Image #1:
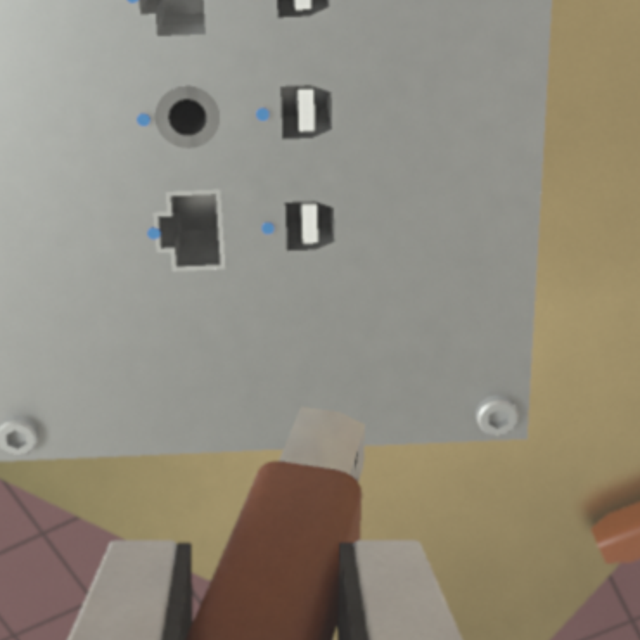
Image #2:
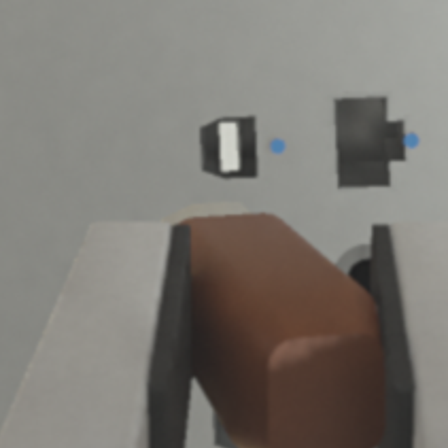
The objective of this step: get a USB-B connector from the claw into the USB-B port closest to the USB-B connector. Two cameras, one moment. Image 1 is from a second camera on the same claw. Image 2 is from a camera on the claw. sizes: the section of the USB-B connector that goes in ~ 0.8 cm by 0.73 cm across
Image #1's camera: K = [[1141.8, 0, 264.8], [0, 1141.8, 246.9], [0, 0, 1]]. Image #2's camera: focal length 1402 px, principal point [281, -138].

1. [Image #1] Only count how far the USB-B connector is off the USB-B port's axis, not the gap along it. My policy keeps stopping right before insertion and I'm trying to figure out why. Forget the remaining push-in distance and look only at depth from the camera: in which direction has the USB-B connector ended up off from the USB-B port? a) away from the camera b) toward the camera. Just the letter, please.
a

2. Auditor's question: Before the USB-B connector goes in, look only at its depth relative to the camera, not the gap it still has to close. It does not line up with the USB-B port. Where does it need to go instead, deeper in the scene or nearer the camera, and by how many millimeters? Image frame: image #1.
Nearer the camera, 3.0 mm

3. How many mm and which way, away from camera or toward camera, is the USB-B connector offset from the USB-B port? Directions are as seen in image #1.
3.0 mm away from the camera.

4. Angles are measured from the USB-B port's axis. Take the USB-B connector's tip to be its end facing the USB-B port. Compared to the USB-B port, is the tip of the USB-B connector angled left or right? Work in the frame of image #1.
Right.
